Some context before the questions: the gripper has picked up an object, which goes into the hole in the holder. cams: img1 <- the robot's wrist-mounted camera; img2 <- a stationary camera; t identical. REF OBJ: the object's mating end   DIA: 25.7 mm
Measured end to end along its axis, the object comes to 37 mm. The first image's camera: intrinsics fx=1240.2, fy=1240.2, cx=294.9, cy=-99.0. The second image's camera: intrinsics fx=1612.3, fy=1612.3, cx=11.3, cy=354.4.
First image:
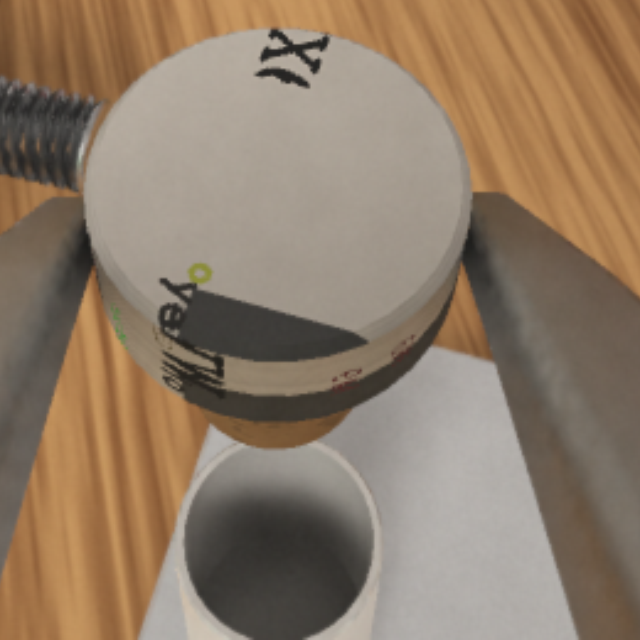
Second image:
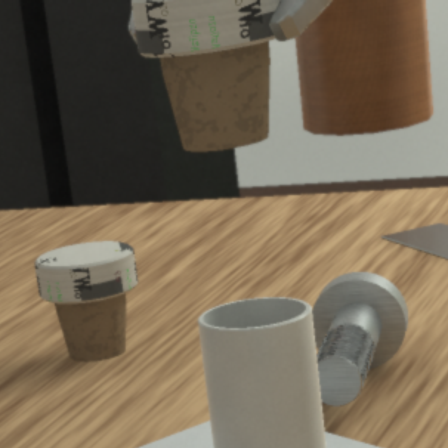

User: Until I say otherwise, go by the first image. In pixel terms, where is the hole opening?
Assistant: [278, 536]

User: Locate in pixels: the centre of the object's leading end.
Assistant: [275, 357]

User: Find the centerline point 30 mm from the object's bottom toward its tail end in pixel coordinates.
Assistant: [277, 214]

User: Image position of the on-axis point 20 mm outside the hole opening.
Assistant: [278, 478]

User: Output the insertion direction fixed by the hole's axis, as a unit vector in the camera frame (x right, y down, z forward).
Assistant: [-0.01, 0.72, 0.70]

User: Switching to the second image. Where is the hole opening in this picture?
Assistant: [254, 312]

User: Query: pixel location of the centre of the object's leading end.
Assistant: [225, 142]

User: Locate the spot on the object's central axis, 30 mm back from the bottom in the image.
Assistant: [210, 17]

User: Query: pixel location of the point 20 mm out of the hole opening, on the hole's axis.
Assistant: [245, 235]

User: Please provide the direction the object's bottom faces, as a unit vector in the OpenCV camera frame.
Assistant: [0.16, 0.95, 0.27]

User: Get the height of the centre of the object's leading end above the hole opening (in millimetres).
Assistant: 44 mm

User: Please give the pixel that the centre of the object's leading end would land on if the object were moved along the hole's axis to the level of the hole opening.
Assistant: [246, 317]

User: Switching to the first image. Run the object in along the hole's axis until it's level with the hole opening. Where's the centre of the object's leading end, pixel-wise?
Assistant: [277, 505]

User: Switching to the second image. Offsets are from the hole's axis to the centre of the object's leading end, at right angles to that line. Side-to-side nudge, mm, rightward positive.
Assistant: 2 mm

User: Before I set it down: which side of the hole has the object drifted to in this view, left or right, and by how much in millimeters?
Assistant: Left, 2 millimeters

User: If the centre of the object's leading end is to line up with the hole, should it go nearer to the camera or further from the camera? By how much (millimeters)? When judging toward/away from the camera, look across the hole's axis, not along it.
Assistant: further, 3 mm

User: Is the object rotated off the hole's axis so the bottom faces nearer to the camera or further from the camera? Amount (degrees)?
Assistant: 0 deg
